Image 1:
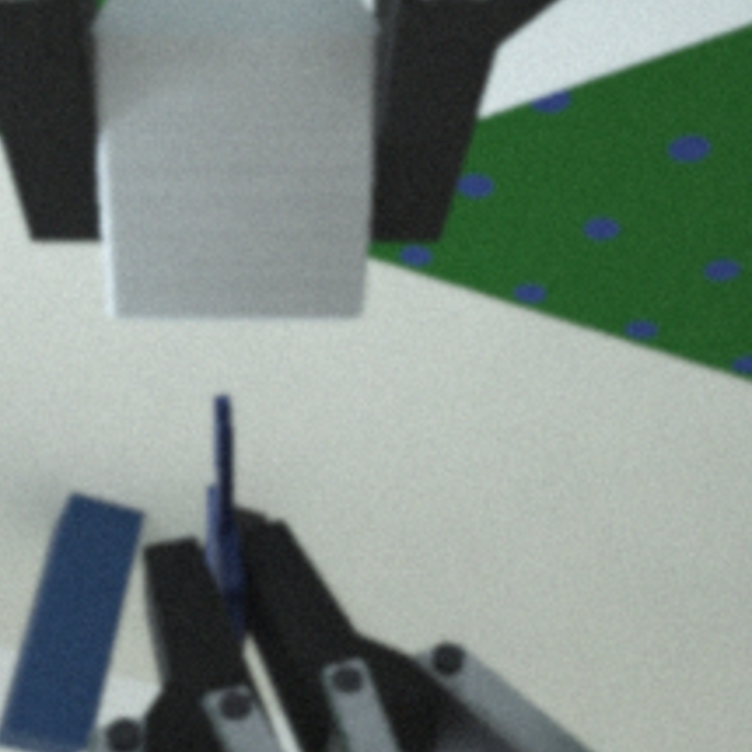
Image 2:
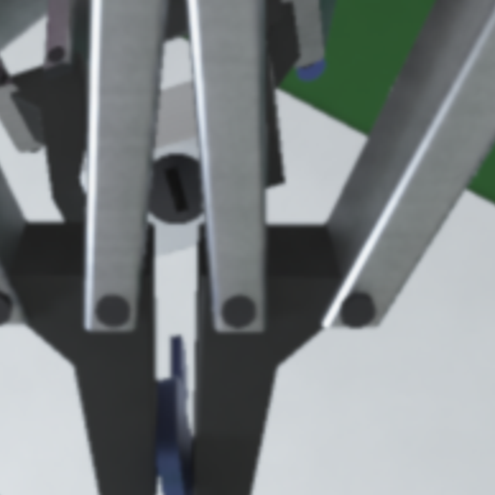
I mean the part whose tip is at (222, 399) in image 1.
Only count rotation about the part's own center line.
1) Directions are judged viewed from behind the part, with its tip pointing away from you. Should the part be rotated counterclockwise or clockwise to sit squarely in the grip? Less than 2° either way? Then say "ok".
clockwise
